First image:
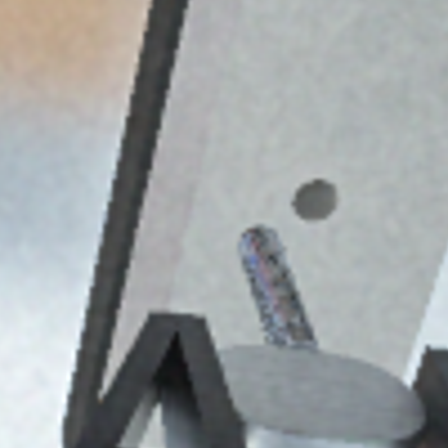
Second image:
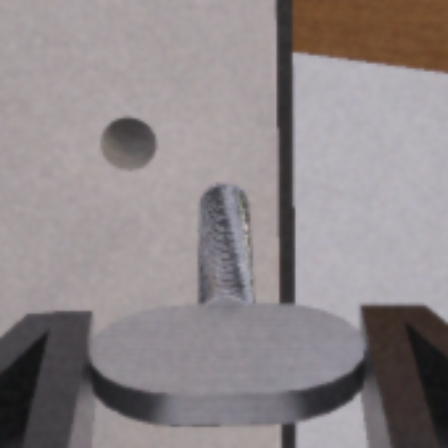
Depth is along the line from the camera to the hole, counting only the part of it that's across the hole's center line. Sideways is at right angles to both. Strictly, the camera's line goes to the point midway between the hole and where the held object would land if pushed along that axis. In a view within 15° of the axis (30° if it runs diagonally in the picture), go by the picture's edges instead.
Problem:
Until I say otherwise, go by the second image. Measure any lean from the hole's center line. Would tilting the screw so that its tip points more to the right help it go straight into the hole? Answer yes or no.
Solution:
yes

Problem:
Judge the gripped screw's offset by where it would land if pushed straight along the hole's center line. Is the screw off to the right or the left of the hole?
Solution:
It's off to the right.
